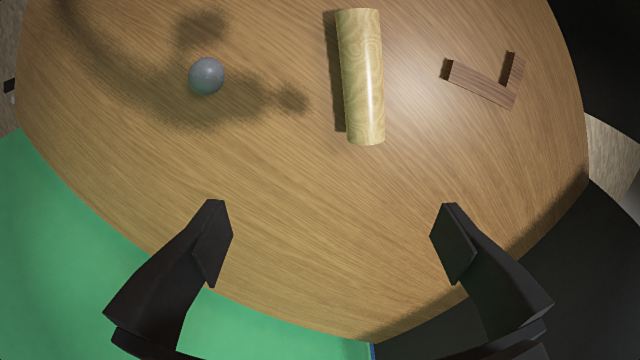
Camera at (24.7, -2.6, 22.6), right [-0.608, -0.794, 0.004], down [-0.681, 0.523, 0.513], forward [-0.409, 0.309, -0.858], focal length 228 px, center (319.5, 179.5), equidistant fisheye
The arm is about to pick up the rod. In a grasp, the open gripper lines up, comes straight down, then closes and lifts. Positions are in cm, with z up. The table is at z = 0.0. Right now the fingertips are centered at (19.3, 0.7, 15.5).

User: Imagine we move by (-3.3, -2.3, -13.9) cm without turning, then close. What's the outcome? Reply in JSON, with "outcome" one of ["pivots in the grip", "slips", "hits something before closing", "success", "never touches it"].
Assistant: {"outcome": "success"}

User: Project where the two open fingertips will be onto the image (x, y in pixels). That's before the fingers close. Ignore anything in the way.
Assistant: (318, 134) and (407, 138)

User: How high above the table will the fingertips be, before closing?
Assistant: 1.7 cm

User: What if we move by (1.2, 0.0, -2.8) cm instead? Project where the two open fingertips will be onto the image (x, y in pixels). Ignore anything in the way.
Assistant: (229, 168) and (406, 172)

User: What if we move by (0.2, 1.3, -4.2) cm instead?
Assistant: (235, 181) and (387, 184)

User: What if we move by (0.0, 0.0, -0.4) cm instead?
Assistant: (232, 212) and (431, 214)
